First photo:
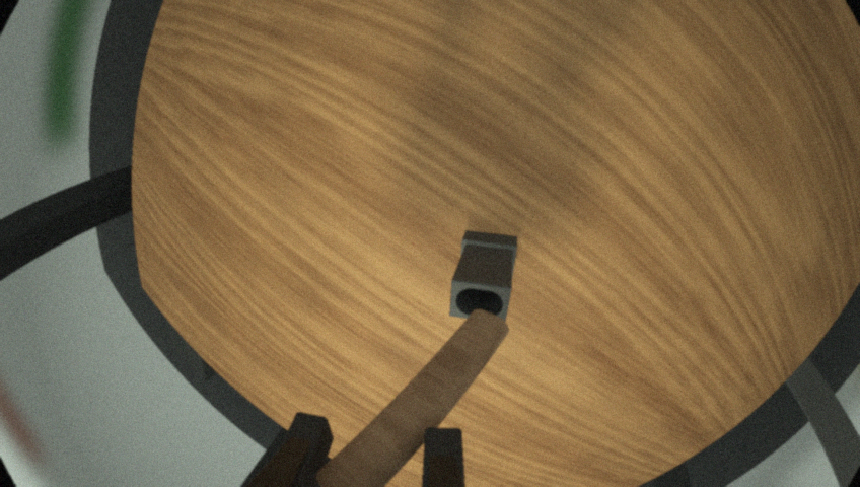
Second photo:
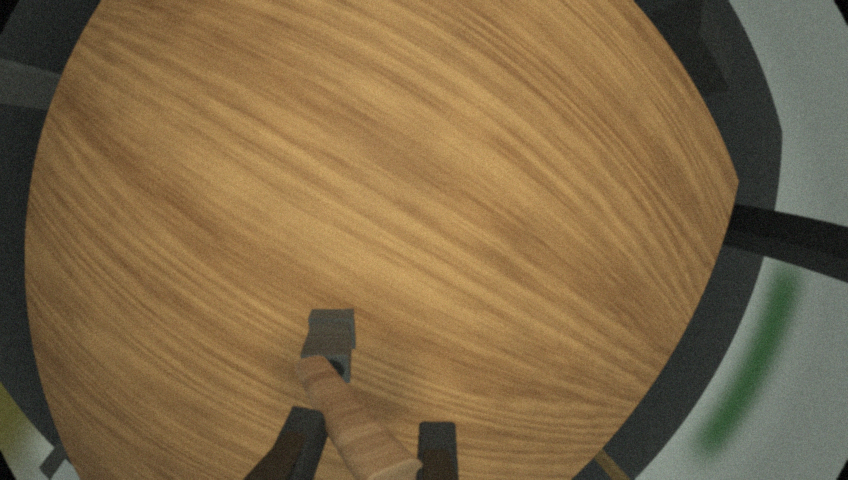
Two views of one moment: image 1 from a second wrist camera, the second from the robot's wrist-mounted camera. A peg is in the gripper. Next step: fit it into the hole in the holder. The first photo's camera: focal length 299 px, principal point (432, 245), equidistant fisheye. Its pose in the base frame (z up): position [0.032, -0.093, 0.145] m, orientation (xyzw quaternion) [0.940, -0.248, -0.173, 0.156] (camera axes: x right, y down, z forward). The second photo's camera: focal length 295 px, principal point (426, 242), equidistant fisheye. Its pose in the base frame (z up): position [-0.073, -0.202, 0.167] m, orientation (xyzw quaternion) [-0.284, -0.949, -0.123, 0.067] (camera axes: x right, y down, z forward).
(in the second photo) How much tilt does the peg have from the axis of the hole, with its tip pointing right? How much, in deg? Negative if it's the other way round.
-18.3
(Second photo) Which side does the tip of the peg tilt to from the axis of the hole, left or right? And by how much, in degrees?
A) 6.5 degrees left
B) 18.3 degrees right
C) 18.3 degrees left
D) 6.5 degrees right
C
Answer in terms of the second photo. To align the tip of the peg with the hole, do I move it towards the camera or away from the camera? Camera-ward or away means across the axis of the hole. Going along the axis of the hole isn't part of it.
Away
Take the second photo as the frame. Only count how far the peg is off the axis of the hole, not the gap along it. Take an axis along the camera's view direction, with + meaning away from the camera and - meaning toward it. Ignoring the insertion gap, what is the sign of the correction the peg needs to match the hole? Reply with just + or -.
+
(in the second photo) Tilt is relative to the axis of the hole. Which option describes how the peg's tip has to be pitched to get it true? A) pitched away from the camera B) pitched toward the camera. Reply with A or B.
B
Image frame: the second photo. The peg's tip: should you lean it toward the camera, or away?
toward
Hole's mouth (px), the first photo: (479, 303)
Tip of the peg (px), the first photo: (490, 322)
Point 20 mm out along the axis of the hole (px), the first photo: (472, 336)
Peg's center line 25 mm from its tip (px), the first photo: (453, 369)
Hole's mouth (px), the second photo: (325, 370)
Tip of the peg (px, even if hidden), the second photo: (311, 366)
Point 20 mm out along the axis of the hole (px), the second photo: (321, 397)
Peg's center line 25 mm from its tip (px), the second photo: (326, 389)
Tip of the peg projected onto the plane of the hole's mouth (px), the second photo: (313, 361)
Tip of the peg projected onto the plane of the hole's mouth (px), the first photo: (491, 315)
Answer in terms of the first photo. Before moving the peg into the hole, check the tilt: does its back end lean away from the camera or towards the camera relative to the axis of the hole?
Away
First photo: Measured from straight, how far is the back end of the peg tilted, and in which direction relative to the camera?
12.3°, away from the camera
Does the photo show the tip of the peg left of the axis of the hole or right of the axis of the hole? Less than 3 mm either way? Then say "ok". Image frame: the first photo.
Right
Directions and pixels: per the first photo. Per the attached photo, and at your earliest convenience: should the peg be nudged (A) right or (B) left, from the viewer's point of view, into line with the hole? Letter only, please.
B
